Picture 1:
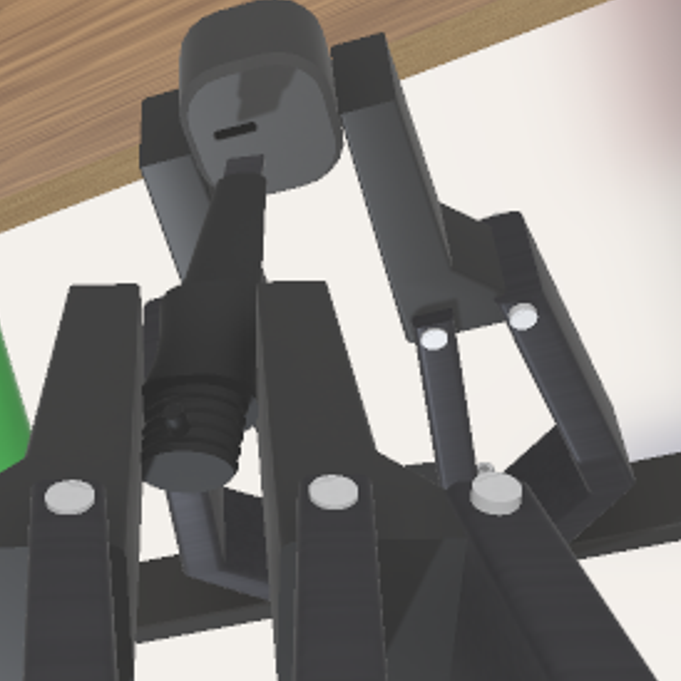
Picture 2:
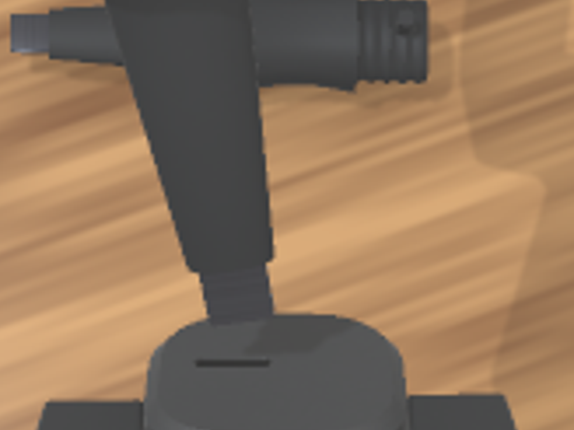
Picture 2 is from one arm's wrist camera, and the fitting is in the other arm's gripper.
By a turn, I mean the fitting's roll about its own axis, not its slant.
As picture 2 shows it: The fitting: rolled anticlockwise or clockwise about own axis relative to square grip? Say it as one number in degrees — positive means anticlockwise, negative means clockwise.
14.9
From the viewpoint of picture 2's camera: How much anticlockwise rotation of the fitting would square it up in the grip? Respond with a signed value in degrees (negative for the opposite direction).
-14.9
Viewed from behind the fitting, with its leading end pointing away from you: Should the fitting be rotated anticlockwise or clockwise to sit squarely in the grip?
clockwise
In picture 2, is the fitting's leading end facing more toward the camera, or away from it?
away
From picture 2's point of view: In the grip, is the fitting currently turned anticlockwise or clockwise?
anticlockwise
